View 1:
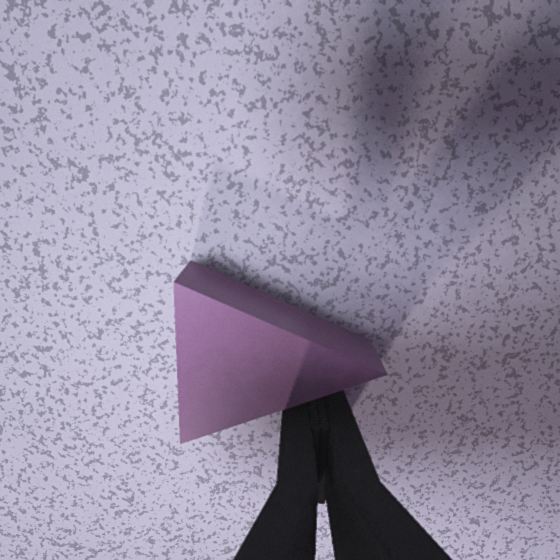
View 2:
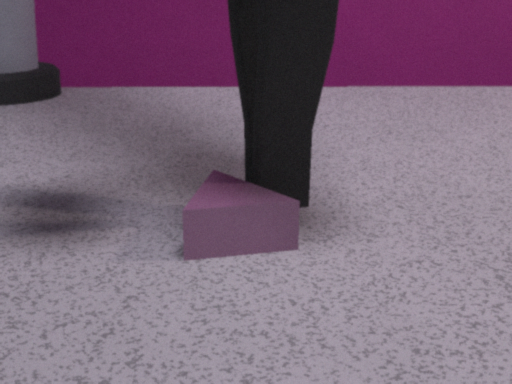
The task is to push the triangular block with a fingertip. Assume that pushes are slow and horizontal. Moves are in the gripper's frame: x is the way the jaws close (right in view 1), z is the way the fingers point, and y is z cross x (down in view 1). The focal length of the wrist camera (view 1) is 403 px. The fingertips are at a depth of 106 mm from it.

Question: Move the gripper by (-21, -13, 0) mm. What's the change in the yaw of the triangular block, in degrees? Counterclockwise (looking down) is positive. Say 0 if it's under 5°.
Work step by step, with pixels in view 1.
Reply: The push goes from (312, 423) to (232, 381).
In view 1, it goes mostly left.
The center of mass is at (250, 351).
The push's line passes below the center of mass.
Pushing left, below the center of mass, turns it clockwise.
Answer: -21

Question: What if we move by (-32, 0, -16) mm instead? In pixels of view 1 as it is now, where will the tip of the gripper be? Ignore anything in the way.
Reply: (176, 468)
